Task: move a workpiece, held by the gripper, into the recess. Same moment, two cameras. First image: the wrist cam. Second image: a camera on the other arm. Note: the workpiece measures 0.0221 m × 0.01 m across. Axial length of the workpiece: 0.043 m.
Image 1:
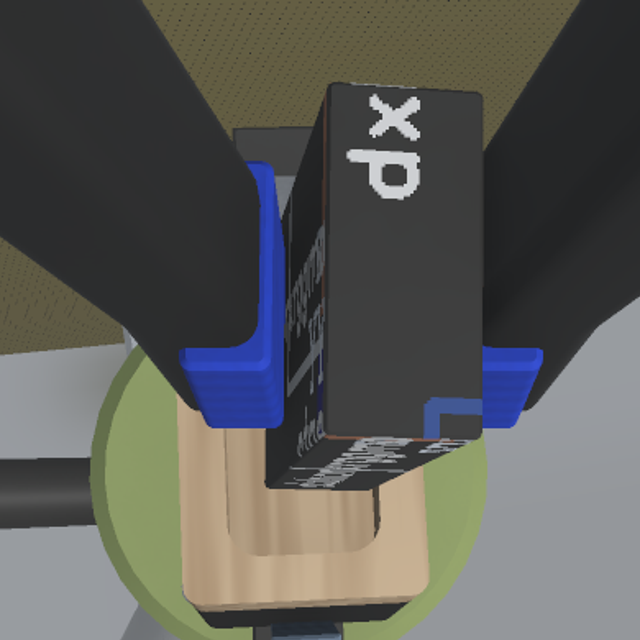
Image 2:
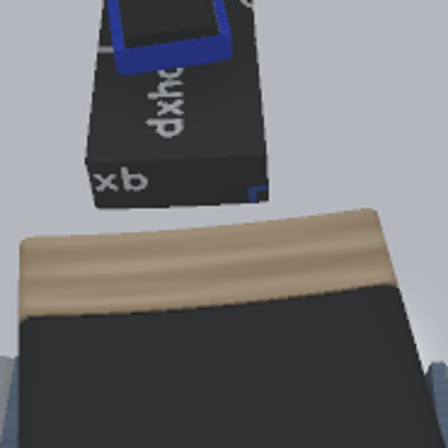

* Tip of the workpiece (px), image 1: [319, 371]
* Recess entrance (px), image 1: [299, 421]
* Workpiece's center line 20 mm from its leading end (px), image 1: [351, 330]
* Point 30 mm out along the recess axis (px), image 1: [305, 344]
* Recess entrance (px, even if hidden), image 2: [202, 285]
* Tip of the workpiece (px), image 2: [178, 184]
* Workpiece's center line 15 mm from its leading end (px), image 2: [179, 101]
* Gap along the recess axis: 16 mm
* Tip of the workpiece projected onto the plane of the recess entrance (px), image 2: [191, 292]
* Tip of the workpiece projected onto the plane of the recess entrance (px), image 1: [314, 409]
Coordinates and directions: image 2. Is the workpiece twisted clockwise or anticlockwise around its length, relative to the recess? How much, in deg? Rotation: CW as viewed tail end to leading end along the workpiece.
Clockwise, 3 degrees
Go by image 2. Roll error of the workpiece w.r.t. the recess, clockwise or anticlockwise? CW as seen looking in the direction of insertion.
Clockwise
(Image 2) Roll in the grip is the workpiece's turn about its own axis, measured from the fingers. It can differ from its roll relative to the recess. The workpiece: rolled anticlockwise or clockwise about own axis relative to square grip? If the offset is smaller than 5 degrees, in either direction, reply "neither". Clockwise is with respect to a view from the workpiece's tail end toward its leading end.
neither
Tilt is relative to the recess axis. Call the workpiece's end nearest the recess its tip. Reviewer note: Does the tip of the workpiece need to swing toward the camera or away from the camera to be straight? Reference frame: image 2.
The tip needs to swing 5° away from the camera.
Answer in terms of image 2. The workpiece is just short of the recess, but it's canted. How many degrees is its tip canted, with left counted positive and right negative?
+5°
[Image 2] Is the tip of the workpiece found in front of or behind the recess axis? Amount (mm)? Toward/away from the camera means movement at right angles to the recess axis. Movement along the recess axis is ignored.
Behind, 2 mm
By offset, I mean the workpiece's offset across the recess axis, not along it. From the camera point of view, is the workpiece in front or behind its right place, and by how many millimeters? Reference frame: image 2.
Behind, 2 mm
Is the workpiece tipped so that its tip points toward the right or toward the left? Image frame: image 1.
Its tip points toward the left.
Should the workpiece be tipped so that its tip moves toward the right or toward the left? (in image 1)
Its tip should move toward the right.
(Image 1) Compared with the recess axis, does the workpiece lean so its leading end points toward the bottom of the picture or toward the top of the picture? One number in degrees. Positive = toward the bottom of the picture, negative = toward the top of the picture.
-5
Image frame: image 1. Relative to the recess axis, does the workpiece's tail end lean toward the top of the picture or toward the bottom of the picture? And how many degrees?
Down, 5 degrees
